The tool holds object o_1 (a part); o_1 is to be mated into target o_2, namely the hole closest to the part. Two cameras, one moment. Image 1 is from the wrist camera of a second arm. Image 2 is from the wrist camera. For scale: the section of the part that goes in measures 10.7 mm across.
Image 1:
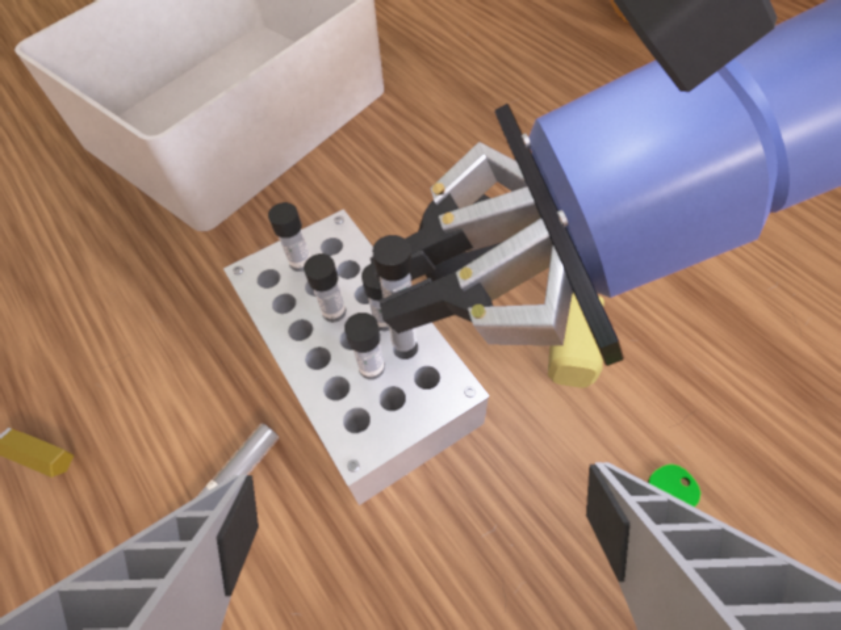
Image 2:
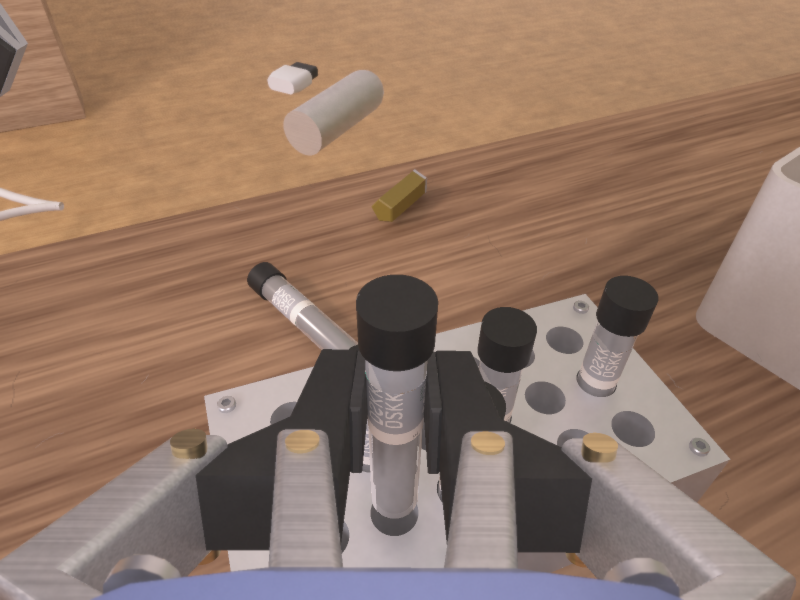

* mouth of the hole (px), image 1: (405, 348)
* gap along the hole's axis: 6.3 mm
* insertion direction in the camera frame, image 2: [-0.02, 0.73, 0.69]
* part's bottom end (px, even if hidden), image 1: (403, 341)
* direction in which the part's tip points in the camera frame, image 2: [-0.02, 0.73, 0.69]
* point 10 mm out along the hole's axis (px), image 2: (394, 491)
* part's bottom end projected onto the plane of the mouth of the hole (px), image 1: (404, 348)
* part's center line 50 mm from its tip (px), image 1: (394, 272)
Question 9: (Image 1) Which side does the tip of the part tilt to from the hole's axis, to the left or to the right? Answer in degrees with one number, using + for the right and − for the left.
0
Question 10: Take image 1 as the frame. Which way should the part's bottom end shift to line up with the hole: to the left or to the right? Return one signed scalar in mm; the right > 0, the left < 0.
0.3
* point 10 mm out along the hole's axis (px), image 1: (404, 336)
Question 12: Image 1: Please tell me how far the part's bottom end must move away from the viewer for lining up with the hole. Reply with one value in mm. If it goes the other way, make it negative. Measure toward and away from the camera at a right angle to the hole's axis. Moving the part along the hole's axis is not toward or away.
0.0
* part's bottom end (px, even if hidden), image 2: (394, 498)
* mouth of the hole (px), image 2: (394, 512)
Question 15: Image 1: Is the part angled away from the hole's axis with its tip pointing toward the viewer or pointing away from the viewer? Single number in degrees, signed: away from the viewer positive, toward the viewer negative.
0
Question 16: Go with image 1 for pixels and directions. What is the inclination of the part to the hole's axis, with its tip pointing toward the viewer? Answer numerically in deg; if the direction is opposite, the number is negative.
0
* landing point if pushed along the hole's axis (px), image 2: (394, 511)
